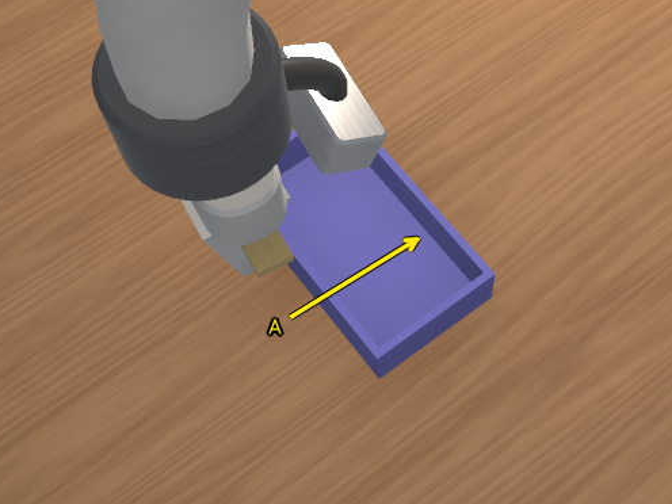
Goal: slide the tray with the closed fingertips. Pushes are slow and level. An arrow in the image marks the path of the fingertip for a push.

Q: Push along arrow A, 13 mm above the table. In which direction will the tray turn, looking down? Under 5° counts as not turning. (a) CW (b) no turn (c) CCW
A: c
